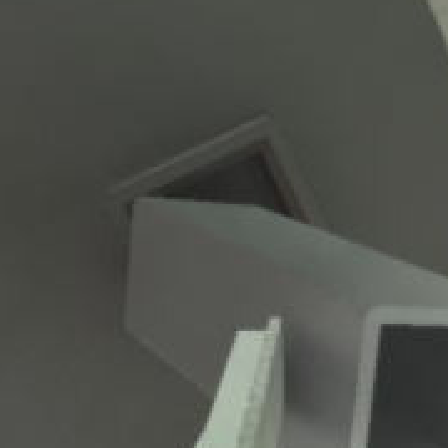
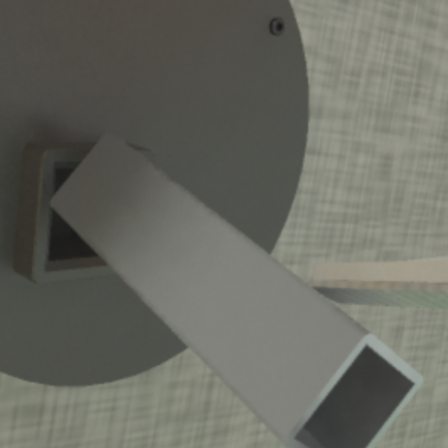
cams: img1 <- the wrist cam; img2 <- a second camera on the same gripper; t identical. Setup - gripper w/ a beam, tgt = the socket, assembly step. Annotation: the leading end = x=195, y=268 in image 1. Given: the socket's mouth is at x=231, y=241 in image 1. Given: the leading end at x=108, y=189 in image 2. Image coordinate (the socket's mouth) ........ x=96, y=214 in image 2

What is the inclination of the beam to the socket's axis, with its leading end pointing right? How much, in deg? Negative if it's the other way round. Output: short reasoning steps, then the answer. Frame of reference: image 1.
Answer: Leading end at x=195, y=268
50 mm back along its center line: x=324, y=341
If it were straight, that would be at x=227, y=349
The difference has a component of 98.6 px right
At about 8.67 px/mm, that's 98.6 / 8.67 = 11.4 mm
Its back end leans asin(11.4 / 50) = 13° that way, so its leading end points left
Answer: -13

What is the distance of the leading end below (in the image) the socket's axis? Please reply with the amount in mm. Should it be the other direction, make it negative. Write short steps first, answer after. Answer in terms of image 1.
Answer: Leading end at x=195, y=268, socket at x=231, y=241
Gap along the axis ≈ 4.4 mm
Pushed straight in, it lands at x=193, y=263
Its miss has a component of 20.1 px down in the image
Scale that way ≈ 6.49 px/mm
Offset = 20.1 / 6.49 = 3.1 mm
Answer: 3.1

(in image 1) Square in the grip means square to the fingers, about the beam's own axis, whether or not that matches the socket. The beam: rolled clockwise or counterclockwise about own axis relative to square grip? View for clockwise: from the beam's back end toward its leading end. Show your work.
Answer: Across its leading end, its midline runs from x=189, y=333 to x=201, y=201
Square in the fingers, that would run from x=199, y=333 to x=192, y=201
So it's rolled about 8° clockwise
Answer: clockwise

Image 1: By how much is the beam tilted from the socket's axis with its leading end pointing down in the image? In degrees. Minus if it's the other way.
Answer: 0

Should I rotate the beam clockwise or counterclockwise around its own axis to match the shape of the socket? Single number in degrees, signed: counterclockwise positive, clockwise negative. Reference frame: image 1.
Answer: 32

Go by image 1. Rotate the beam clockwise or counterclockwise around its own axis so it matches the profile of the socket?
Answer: counterclockwise
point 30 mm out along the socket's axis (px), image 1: x=253, y=279
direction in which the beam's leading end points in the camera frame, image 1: [-0.47, -0.25, 0.85]
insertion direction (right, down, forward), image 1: [-0.26, -0.27, 0.93]
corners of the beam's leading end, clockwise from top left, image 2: x=108, y=129, x=165, y=176, x=108, y=246, x=47, y=203
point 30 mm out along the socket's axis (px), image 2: x=181, y=248
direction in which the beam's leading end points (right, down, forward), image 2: [-0.55, -0.37, 0.75]
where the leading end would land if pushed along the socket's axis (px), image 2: x=97, y=185

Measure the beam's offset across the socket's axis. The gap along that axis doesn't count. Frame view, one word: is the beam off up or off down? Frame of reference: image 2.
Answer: up

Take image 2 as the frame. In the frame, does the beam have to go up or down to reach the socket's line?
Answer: It has to go down in the frame.
